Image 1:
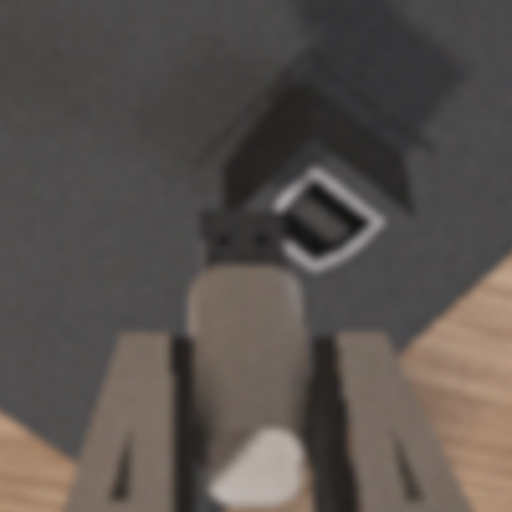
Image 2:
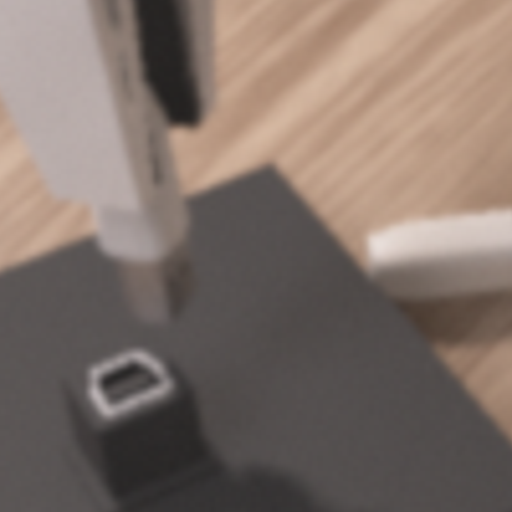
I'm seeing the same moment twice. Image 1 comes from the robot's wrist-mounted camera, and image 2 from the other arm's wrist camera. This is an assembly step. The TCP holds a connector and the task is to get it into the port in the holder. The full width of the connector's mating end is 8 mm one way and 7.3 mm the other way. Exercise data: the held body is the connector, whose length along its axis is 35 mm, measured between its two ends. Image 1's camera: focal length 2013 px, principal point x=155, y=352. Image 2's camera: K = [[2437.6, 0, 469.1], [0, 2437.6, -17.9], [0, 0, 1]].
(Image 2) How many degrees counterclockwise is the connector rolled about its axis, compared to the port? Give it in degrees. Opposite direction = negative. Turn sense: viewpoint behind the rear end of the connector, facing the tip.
40

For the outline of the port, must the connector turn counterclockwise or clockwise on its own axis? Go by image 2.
Clockwise
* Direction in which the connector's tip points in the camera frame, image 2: [0.10, 0.82, 0.57]
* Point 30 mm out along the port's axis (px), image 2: x=90, y=208

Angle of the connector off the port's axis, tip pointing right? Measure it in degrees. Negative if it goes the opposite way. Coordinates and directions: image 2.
2
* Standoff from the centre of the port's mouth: 7.5 mm
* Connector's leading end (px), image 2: x=161, y=303
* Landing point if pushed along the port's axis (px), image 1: x=239, y=202
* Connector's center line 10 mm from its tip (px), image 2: x=148, y=247
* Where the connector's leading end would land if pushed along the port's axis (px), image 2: x=169, y=344
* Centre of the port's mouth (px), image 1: x=319, y=223
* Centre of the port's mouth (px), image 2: x=126, y=381
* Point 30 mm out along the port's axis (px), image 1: x=333, y=395
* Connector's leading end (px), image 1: x=240, y=240

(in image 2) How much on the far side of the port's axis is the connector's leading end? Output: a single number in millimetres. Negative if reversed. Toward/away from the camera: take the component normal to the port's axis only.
5.5

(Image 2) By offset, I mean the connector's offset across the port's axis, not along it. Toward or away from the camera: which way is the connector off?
Away from the camera

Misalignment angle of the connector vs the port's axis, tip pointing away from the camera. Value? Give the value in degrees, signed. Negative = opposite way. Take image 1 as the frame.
-1
